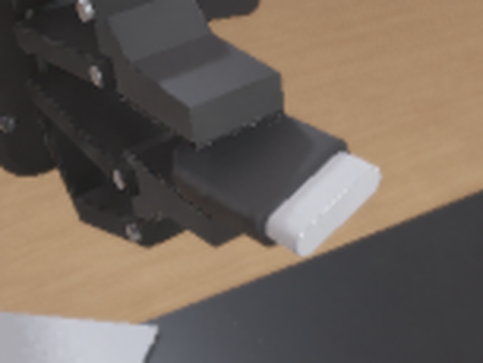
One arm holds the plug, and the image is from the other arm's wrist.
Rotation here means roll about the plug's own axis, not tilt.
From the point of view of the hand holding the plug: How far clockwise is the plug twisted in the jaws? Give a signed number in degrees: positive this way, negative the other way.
15.7

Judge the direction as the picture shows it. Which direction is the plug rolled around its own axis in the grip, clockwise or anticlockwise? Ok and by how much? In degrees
15.7 deg anticlockwise
